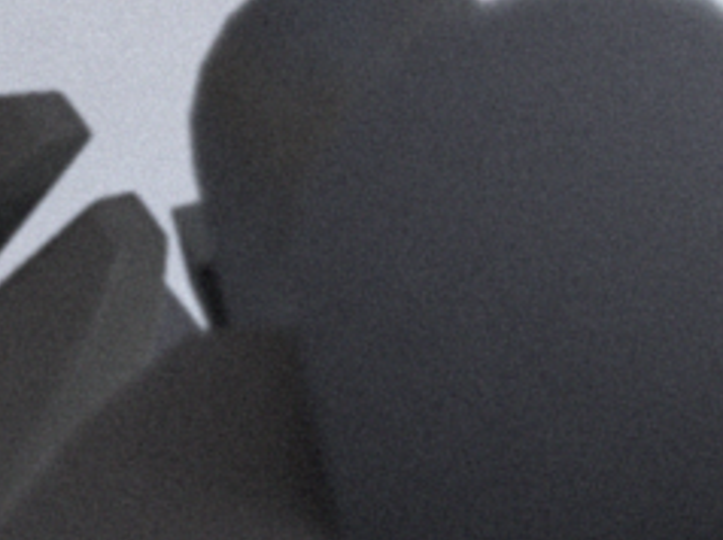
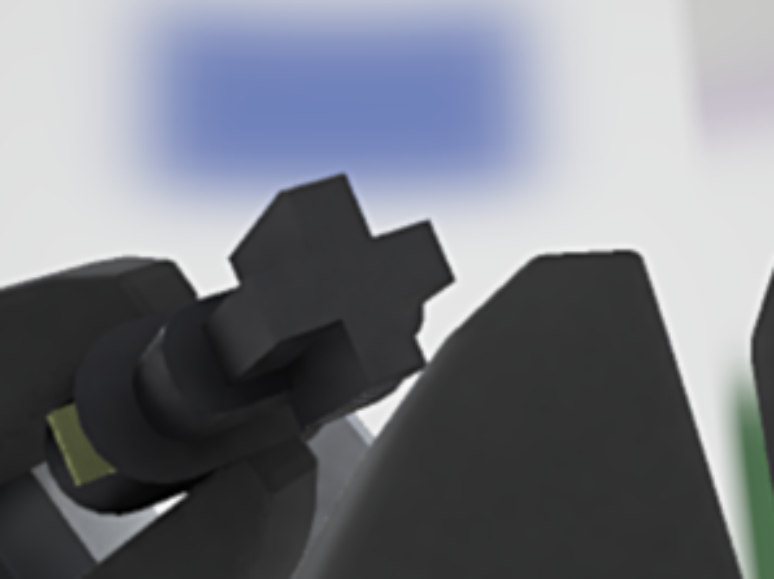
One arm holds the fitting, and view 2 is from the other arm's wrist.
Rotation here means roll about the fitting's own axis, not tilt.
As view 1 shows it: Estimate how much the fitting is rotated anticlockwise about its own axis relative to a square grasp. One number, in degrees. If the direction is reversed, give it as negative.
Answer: 11
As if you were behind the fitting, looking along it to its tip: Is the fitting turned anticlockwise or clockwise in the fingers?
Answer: Anticlockwise
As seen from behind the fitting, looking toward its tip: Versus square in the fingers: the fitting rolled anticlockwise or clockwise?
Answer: Anticlockwise
